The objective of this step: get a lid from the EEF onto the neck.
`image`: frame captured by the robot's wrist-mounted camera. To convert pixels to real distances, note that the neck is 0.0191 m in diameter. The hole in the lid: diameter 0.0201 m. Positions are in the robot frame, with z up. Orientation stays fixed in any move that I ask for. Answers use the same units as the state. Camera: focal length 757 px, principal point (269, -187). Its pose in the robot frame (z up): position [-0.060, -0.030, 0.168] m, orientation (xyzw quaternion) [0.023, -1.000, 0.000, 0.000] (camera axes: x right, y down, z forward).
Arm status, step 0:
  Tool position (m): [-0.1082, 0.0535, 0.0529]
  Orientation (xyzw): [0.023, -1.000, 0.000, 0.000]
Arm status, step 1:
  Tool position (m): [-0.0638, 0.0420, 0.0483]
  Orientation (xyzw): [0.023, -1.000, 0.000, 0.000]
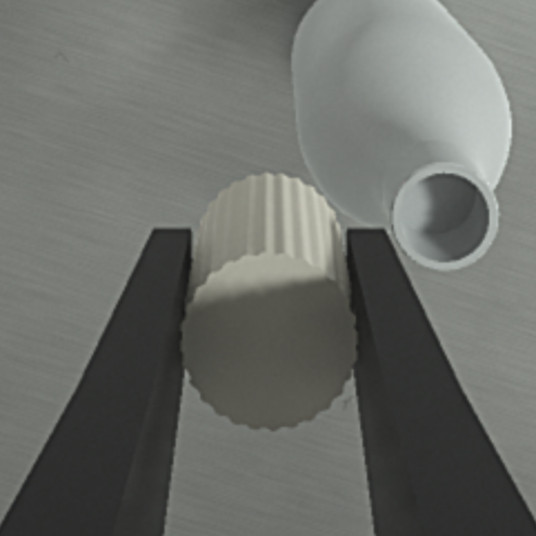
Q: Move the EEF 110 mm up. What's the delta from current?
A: [0.0000, 0.0000, 0.1100]
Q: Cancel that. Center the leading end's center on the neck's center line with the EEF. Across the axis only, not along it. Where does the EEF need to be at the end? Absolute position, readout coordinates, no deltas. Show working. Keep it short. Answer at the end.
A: Now at [-0.0638, 0.0420, 0.0483]
Move by [-0.0305, -0.0039, 0.0000]
x: -0.0638 - 0.0305 = -0.0943
y: 0.0420 - 0.0039 = 0.0381
z: 0.0483 + 0.0000 = 0.0483
Answer: [-0.0943, 0.0381, 0.0483]
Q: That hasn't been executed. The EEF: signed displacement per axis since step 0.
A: [0.0444, -0.0115, -0.0046]
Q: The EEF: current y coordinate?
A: 0.0420 m
